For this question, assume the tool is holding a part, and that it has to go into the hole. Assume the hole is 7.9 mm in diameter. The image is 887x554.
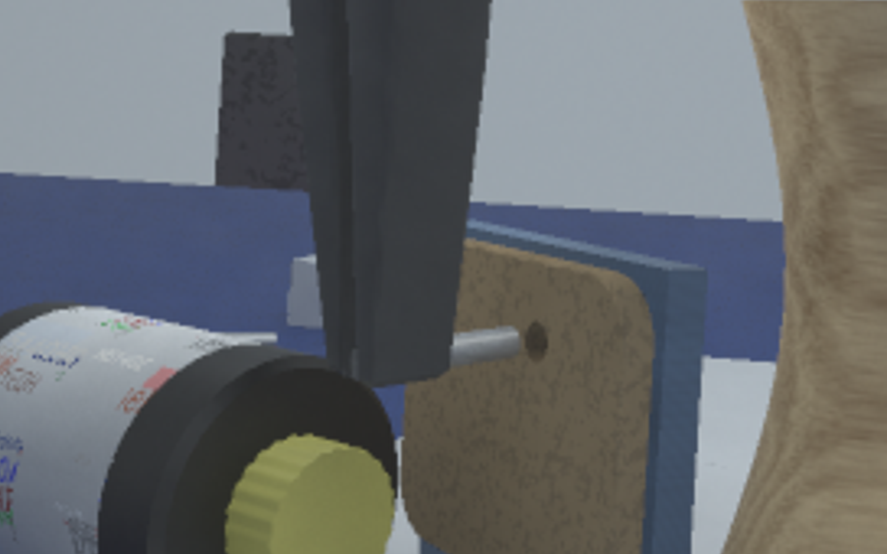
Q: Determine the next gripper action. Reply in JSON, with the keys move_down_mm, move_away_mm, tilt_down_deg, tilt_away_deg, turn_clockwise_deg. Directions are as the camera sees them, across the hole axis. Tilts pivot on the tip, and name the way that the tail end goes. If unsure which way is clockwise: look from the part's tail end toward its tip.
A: {"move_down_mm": 0.4, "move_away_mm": 3.5, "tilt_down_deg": -5, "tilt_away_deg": -1, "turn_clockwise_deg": 0}
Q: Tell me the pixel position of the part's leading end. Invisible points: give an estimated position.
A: [511, 341]
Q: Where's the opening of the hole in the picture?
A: [536, 342]
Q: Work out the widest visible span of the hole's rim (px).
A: 42
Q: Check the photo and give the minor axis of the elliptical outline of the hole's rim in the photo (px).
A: 22
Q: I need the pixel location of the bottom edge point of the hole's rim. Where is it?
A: [536, 363]
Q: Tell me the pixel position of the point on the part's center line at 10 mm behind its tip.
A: [463, 349]
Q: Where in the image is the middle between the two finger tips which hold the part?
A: [388, 376]
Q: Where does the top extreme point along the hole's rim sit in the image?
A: [535, 321]
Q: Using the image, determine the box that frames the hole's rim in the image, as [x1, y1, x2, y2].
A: [525, 321, 547, 363]
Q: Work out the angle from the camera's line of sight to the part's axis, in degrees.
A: 59.6
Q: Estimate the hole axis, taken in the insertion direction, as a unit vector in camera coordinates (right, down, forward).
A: [0.79, 0.06, 0.62]
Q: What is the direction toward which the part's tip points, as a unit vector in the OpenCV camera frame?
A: [0.79, -0.03, 0.62]
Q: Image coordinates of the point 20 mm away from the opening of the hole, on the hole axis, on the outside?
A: [441, 347]
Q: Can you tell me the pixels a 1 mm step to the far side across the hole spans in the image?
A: 2.8
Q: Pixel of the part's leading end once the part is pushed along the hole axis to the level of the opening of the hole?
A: [546, 340]
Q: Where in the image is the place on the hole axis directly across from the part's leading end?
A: [501, 344]
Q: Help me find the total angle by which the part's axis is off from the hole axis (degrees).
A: 4.6
